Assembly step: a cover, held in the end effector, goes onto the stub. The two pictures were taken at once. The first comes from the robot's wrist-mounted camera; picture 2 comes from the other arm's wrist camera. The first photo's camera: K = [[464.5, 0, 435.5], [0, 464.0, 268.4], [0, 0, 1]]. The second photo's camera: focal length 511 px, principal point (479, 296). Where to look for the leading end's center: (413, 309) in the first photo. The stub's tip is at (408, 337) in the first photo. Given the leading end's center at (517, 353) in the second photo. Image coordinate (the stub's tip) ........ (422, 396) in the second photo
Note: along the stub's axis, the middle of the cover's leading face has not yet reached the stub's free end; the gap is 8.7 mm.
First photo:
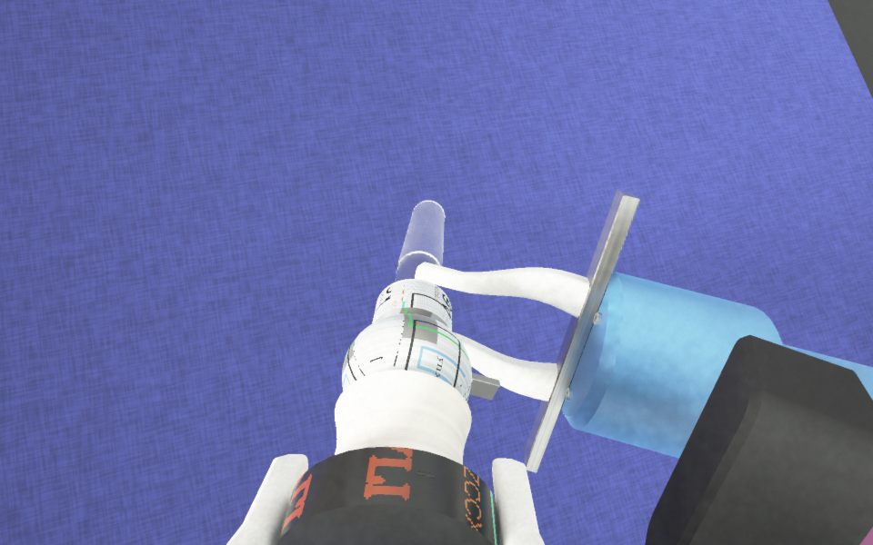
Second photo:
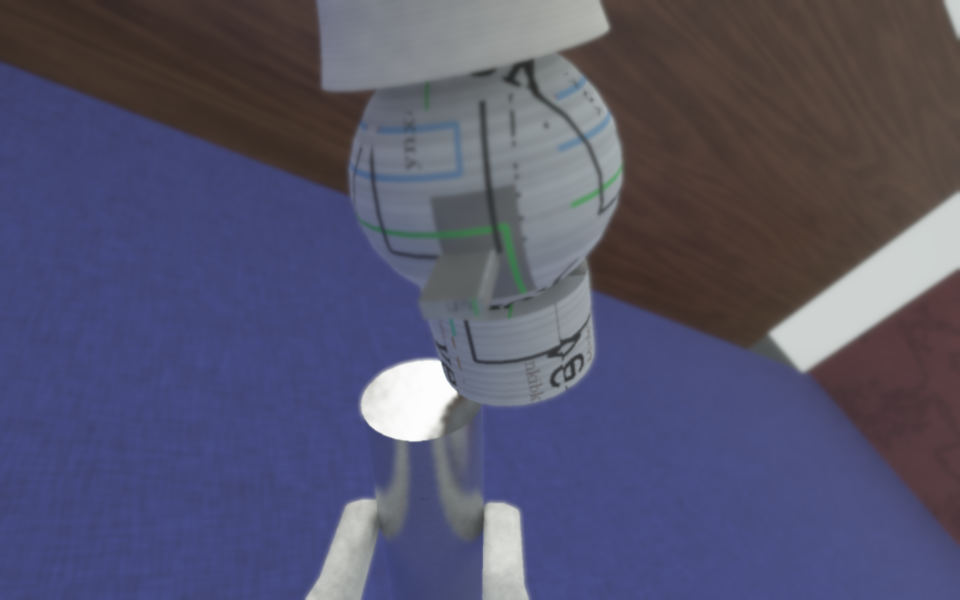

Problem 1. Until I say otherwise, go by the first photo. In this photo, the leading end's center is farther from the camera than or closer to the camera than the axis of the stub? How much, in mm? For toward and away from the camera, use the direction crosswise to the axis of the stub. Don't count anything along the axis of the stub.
16 mm closer

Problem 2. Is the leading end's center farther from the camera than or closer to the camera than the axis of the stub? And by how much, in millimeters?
16 mm closer

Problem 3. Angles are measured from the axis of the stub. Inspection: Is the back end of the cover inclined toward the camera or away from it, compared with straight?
The back end is inclined 10° away from the camera.

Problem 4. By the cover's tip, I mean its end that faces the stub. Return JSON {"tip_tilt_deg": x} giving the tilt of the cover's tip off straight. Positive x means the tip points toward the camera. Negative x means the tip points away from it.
{"tip_tilt_deg": 10}

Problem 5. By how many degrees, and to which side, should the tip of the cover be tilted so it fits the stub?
2° to the right

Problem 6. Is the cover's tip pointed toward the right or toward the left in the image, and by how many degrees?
Toward the left, 2°
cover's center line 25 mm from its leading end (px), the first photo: (408, 364)
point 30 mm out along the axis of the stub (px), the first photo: (399, 389)
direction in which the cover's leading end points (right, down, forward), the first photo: [0.02, -0.53, 0.85]
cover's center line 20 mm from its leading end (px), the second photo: (496, 241)
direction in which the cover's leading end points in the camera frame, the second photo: [0.18, 0.84, 0.51]
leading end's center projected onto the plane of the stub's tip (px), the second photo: (515, 395)
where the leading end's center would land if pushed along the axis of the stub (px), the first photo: (415, 298)
